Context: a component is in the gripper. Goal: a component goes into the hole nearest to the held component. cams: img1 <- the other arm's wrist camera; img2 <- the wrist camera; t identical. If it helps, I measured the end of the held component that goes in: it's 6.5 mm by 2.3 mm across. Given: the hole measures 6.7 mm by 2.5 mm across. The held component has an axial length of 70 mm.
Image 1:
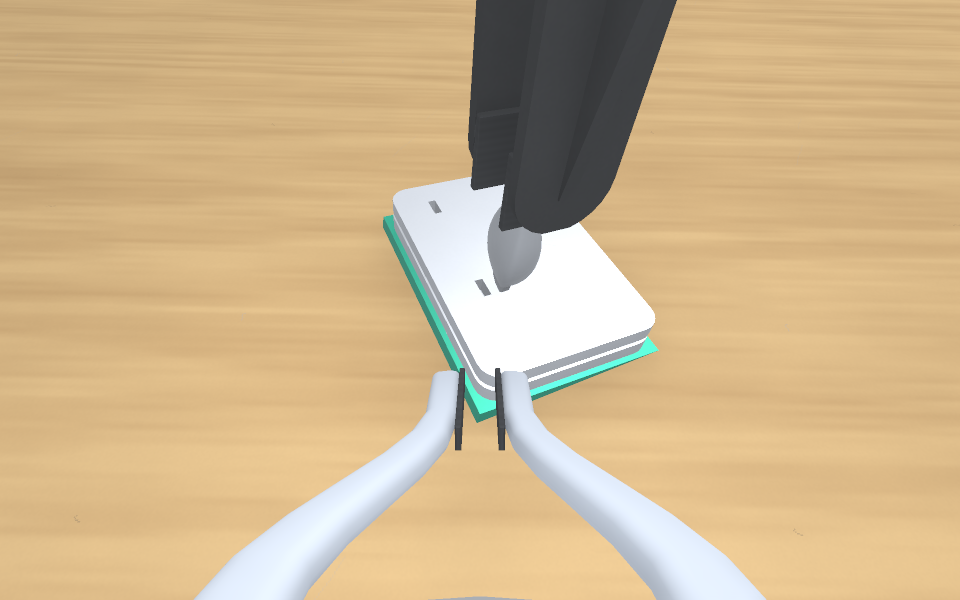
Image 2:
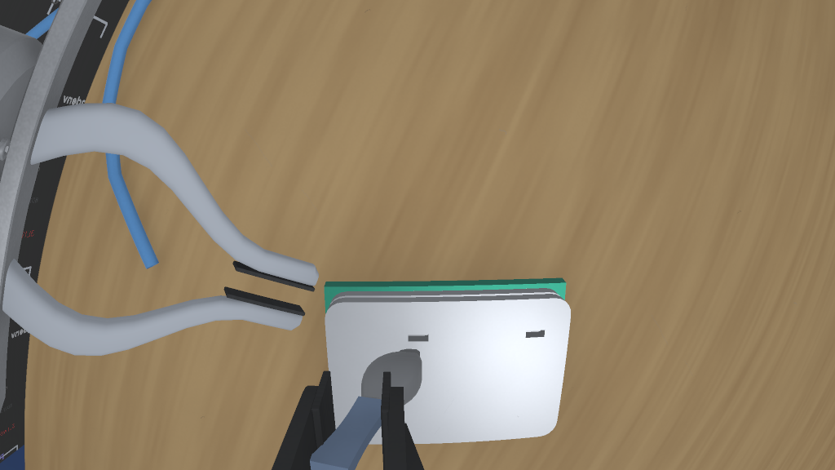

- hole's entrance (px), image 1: (482, 287)
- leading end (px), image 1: (499, 287)
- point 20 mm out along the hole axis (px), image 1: (489, 236)
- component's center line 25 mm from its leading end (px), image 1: (514, 241)
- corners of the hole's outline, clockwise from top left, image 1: (474, 280), (482, 278), (491, 294), (483, 296)
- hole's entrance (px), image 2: (418, 338)
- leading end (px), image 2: (412, 350)
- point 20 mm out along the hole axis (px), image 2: (420, 365)
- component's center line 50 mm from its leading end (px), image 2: (361, 423)
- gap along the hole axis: 0.6 mm
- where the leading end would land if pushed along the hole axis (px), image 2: (412, 349)
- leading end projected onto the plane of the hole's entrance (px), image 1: (498, 288)
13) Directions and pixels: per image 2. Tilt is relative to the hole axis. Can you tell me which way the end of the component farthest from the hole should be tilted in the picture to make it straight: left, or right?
Right
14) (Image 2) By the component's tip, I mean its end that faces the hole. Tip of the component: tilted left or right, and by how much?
Right by 15°
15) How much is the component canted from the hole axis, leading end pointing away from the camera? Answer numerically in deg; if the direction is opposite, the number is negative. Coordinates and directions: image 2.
5
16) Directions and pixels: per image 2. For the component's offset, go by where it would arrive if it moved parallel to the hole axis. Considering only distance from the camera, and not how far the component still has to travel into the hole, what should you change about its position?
Move it closer to the camera
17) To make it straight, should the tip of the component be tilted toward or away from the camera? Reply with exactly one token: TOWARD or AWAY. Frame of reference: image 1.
TOWARD
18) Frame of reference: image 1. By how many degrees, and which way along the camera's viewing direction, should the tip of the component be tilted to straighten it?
15° toward the camera
